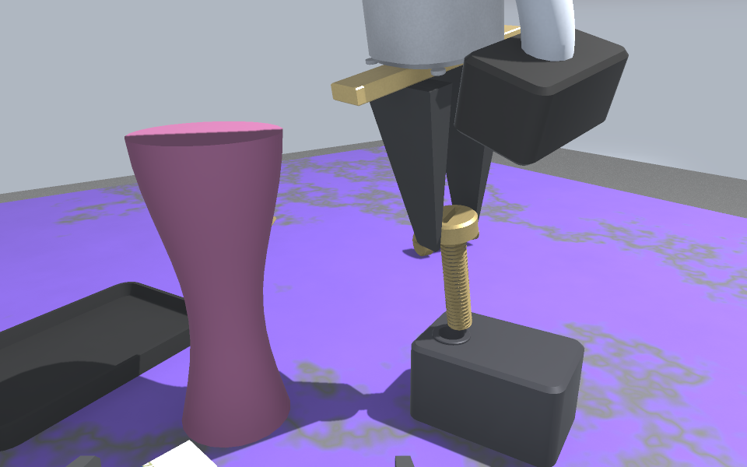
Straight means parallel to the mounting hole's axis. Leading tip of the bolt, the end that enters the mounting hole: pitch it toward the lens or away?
Toward the lens
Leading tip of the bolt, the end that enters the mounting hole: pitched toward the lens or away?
Away
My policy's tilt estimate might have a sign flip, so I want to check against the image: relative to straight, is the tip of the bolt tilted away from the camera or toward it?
The tip is tilted away from the camera.
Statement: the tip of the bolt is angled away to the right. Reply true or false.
true
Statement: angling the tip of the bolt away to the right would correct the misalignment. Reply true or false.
false
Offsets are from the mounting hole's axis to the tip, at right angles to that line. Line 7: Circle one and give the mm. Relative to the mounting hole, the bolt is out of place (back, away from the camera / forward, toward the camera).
Back, away from the camera, 4.1 mm
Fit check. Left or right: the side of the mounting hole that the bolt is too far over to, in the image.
Right
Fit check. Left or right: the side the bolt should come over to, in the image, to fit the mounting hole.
Left
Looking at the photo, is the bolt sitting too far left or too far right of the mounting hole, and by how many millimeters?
Too far right, 3.8 mm
